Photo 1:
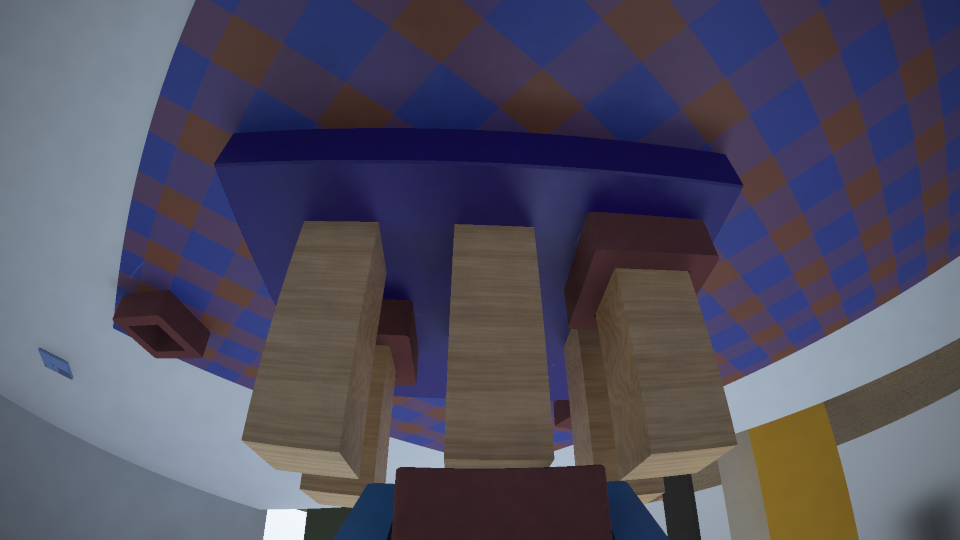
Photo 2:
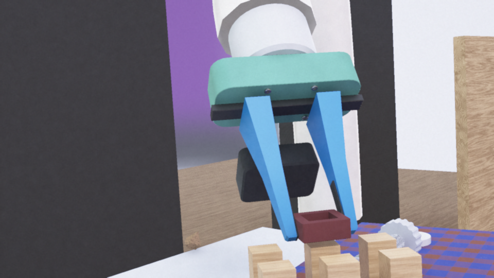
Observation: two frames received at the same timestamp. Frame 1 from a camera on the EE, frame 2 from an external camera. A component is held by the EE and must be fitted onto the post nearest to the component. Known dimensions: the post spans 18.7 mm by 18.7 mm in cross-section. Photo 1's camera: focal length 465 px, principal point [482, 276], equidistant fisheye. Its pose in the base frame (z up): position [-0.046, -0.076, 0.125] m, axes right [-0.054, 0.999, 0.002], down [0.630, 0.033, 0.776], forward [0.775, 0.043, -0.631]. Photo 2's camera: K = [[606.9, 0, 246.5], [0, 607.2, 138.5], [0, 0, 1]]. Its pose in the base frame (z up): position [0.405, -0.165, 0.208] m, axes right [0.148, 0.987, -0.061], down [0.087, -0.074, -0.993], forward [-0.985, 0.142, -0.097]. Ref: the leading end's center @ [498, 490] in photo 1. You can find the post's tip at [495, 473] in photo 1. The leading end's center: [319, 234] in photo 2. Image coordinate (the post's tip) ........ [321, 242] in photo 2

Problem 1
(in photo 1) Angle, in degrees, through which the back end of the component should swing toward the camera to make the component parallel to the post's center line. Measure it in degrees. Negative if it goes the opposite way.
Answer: 0.0
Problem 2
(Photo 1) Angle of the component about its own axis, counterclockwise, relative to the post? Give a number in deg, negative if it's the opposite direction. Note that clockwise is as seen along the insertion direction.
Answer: 3.1
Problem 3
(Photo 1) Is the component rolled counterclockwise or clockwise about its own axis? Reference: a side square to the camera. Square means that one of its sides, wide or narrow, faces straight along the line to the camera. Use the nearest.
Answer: clockwise
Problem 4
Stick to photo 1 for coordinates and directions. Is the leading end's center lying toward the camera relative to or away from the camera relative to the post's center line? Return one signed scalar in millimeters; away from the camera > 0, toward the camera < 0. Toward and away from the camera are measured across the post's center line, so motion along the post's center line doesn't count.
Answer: -3.7
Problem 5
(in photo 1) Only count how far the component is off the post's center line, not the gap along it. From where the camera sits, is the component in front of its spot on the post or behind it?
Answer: in front
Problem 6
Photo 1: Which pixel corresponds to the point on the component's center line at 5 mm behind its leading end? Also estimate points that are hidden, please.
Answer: [498, 518]
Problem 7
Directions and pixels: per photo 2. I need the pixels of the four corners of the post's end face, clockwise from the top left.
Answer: [303, 240], [331, 237], [340, 245], [310, 248]
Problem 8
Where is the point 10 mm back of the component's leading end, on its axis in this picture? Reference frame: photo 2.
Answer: [319, 219]
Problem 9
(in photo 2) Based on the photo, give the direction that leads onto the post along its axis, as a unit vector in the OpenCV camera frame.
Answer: [0.06, 0.99, 0.10]
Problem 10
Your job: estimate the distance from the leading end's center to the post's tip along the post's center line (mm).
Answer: 4.2
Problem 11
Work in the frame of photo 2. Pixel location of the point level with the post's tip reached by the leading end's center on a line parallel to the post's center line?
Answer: [320, 241]
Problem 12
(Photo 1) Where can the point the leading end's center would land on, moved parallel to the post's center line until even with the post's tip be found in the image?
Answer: [498, 468]
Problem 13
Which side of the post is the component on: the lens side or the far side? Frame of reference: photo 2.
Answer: the far side
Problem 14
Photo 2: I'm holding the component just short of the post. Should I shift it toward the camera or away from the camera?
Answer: I should shift it toward the camera.
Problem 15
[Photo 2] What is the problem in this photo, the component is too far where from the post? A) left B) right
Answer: A
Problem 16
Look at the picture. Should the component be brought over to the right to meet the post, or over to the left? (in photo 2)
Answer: right
